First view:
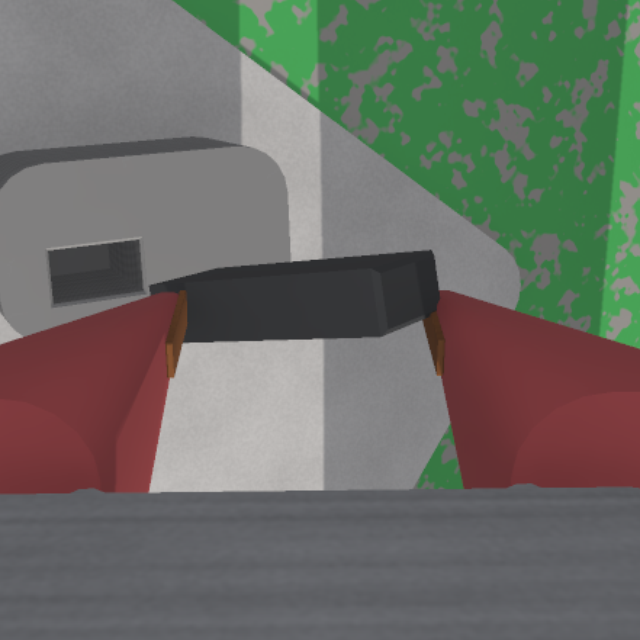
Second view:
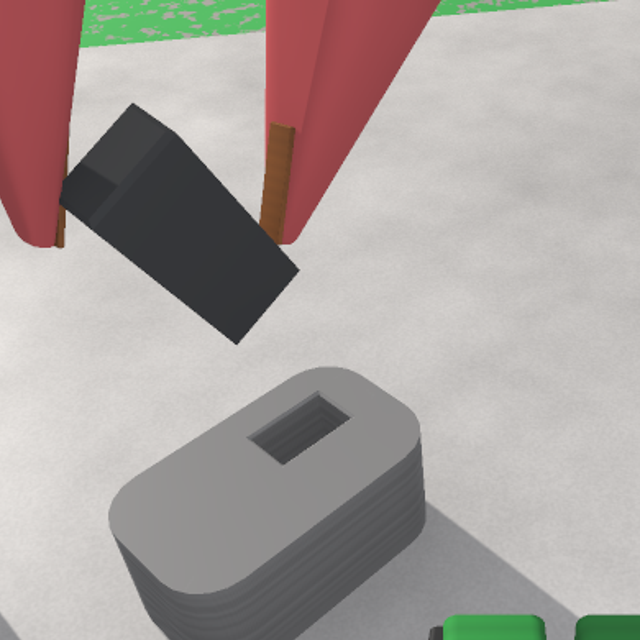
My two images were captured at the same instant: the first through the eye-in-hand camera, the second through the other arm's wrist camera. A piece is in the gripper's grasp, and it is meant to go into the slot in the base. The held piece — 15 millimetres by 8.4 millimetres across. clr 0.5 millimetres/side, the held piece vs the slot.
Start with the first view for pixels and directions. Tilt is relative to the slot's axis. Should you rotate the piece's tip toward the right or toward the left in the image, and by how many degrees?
Toward the right, 28°
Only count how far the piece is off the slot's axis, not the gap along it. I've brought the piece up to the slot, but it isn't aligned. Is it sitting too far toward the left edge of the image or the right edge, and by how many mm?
The right edge, 4.5 mm
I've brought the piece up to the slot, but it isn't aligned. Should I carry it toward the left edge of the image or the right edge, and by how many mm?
The left edge, 4.5 mm
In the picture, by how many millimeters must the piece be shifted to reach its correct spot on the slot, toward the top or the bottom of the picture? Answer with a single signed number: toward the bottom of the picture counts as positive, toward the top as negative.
+0.8 mm
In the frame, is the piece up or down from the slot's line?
It's up from the line in the frame.
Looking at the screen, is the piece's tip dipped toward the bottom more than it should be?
Yes
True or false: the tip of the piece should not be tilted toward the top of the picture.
False
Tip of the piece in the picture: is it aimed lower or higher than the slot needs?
lower
